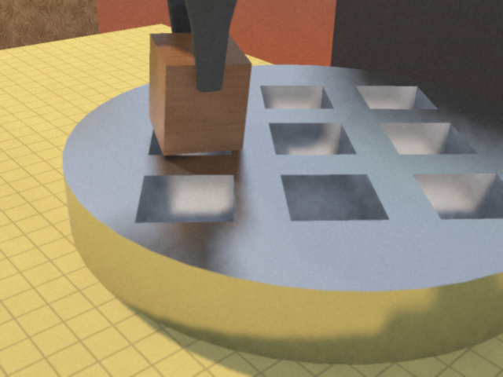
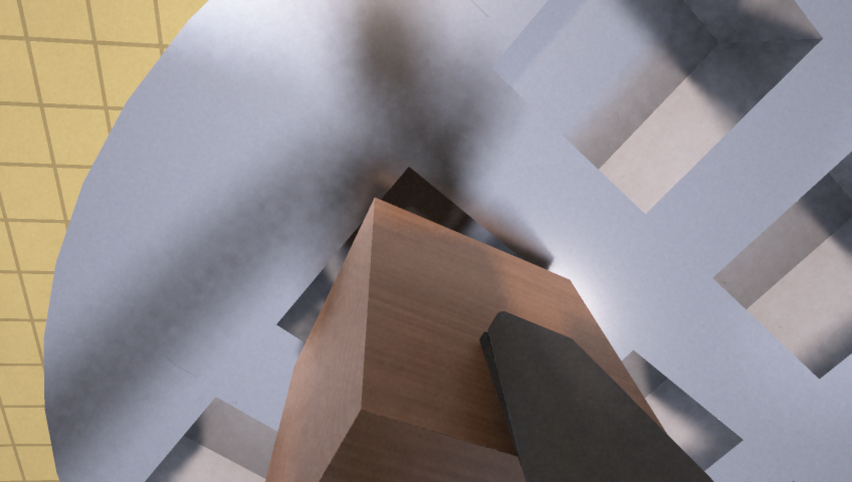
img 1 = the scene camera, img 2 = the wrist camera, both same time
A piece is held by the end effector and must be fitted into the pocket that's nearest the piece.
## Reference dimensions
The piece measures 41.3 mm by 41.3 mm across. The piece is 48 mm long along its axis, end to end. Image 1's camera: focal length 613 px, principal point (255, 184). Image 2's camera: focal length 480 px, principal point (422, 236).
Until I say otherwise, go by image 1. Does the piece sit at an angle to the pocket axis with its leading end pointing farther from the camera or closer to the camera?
farther
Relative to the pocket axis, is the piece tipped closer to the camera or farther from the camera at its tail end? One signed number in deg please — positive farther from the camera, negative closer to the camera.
-5
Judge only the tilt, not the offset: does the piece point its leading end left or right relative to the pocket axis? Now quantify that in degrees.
left, 4 deg
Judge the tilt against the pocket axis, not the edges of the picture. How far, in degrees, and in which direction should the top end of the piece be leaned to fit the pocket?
4° to the left
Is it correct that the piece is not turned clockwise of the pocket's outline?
Yes
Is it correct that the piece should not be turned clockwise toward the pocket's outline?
No
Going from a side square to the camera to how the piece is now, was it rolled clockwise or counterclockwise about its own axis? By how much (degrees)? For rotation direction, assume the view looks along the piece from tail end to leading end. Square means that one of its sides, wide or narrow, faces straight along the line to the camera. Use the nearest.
counterclockwise, 15 deg
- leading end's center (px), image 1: (194, 132)
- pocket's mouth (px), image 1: (191, 138)
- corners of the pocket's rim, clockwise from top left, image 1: (154, 122), (229, 122), (231, 154), (148, 155)
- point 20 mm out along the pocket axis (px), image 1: (190, 102)
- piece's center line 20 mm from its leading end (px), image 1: (196, 98)
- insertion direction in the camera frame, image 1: [-0.03, 0.88, 0.47]
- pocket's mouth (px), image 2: (422, 309)
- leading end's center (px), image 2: (428, 323)
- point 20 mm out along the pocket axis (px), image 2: (430, 367)
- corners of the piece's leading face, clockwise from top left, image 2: (374, 197), (569, 279), (468, 420), (294, 366)
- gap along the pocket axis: 3.3 mm
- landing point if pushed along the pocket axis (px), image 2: (426, 315)
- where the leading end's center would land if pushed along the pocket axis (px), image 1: (194, 138)
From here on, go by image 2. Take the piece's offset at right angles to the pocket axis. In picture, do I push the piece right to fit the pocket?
No
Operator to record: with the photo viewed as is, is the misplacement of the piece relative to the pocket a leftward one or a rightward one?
Rightward
